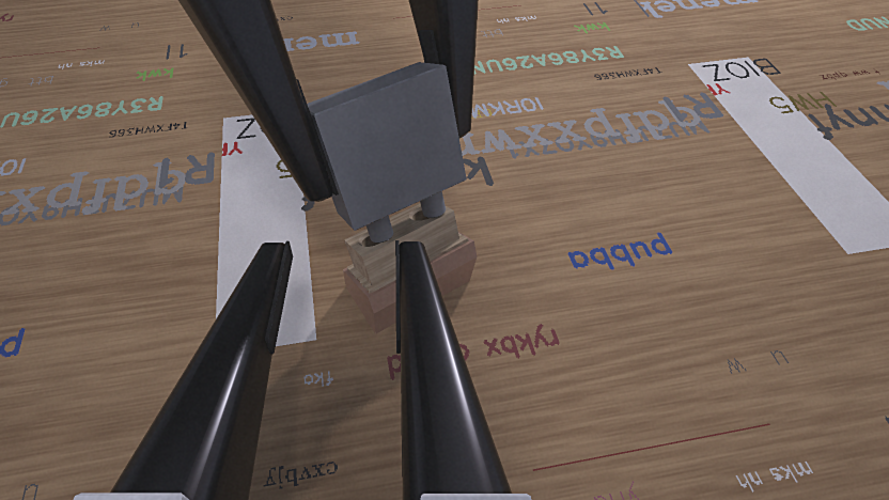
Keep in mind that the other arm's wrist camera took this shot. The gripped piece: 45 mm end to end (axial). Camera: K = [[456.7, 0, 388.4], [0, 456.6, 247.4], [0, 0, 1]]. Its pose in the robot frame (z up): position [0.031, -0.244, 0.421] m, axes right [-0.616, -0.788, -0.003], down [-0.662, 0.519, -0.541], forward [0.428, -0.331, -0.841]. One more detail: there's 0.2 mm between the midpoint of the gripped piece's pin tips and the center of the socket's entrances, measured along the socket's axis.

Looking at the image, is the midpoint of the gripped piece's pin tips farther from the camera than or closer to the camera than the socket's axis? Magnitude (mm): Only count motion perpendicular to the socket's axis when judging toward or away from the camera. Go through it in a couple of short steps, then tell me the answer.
Tip at [409, 224], socket at [398, 225]
Gap along the axis ≈ 0.2 mm
Pushed straight in, it lands at [409, 225]
Its miss has a component of 2.9 px closer to the camera
Scale that way ≈ 1.48 px/mm
Offset = 2.9 / 1.48 = 2.0 mm
So: 2.0 mm closer
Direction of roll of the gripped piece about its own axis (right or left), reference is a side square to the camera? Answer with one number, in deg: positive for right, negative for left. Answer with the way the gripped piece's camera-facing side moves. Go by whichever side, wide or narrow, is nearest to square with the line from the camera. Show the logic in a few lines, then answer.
Across its tip, its midline runs from [372, 242] to [444, 208]
Square to the camera, that would run from [369, 235] to [449, 213]
So it's rolled about 20° right
So: +20
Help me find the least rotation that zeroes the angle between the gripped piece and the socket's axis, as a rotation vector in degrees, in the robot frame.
[0, 0, 0]
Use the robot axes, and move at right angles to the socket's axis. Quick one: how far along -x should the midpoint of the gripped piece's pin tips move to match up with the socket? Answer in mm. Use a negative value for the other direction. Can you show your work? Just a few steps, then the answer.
Move right ≈ -3.3 mm, along [-0.43, -0.88, 0.18]
Move farther from the camera ≈ 2.0 mm, along [0.76, -0.47, -0.45]
x: -3.3 × -0.43 + 2.0 × 0.76 = 2.9 mm
So: -2.9
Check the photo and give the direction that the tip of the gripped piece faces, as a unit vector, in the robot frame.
[-0.48, 0.06, -0.88]
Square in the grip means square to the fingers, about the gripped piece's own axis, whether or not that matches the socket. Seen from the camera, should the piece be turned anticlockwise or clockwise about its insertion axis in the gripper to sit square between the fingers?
Anticlockwise
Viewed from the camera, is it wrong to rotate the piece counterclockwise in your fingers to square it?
No
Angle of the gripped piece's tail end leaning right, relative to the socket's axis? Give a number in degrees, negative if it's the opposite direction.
0
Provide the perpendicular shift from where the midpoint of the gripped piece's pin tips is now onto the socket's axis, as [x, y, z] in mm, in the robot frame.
[2.9, 2.0, -1.5]
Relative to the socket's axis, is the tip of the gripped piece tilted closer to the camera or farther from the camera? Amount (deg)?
0 degrees
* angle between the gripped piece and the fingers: 0 degrees
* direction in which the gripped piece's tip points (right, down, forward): [0.25, 0.82, 0.51]
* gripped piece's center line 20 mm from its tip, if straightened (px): [393, 168]
